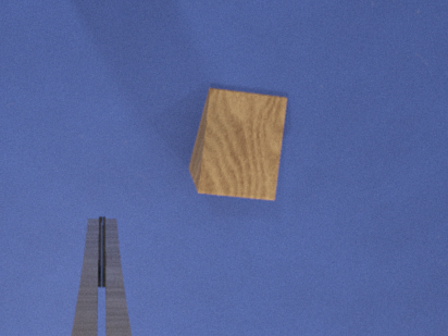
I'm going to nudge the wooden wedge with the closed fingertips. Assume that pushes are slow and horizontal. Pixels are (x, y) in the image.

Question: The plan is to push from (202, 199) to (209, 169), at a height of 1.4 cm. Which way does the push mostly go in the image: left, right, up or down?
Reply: up

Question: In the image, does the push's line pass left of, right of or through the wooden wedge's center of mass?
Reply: Left of it

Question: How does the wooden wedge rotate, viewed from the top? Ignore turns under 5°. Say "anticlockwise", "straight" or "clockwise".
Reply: clockwise
